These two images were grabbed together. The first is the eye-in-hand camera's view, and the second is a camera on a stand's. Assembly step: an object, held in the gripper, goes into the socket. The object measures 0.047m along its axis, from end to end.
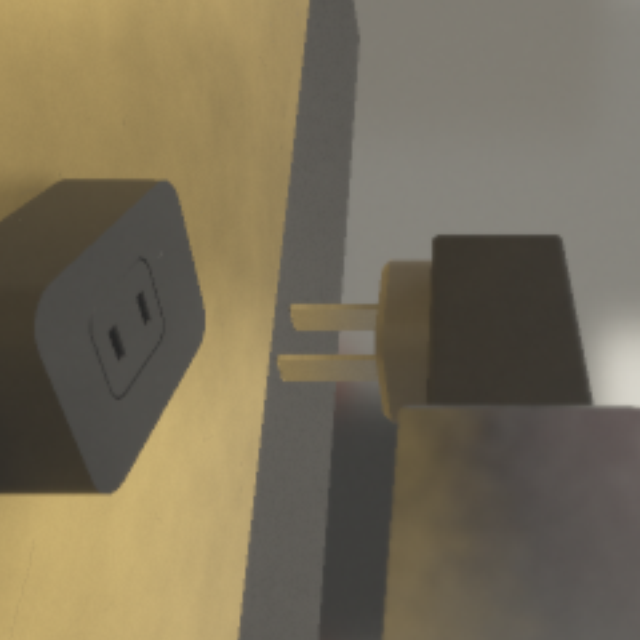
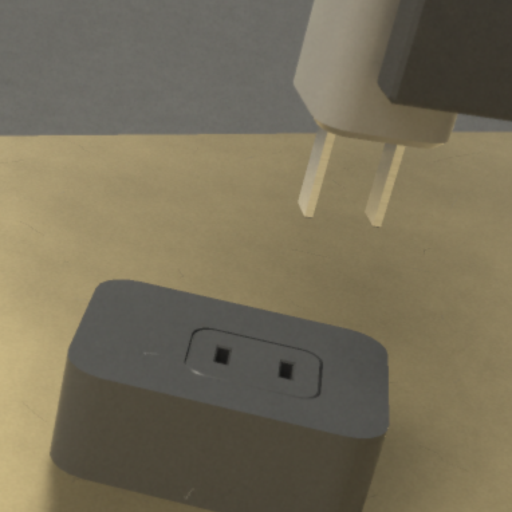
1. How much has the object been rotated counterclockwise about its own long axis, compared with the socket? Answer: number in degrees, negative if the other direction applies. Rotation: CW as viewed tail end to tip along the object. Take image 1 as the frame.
14

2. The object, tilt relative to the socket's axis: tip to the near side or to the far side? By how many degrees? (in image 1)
far side, 1°

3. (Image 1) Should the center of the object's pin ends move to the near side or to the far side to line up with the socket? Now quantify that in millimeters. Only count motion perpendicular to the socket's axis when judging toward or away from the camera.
far side, 7.7 mm

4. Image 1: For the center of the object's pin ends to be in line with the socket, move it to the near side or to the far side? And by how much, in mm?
far side, 7.7 mm

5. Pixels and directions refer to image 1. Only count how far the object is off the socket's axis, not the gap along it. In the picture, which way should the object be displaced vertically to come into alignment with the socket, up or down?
Up

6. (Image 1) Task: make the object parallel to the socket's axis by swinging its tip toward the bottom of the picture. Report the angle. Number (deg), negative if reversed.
0

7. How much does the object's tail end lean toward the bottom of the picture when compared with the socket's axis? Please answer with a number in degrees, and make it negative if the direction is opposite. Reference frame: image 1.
0

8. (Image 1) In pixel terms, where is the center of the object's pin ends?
[286, 341]

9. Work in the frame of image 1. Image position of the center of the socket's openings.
[131, 326]

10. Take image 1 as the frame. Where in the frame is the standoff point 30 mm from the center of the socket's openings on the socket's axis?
[278, 326]

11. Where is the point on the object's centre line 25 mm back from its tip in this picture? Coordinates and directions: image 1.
[415, 341]

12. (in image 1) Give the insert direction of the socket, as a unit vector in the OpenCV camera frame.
[-1.00, 0.00, -0.02]

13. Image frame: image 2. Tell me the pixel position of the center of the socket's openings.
[254, 362]

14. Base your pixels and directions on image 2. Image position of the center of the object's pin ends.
[338, 216]

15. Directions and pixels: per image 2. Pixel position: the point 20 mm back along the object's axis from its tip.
[368, 112]

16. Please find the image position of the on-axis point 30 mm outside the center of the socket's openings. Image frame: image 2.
[290, 221]

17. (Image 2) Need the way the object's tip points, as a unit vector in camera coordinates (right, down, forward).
[-0.16, 0.86, 0.48]

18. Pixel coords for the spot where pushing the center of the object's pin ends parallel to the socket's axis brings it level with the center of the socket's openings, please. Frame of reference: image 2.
[295, 376]

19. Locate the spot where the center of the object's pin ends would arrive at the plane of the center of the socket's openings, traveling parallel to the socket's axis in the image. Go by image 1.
[110, 341]

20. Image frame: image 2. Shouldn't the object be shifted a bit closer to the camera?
No

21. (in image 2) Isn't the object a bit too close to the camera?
Yes
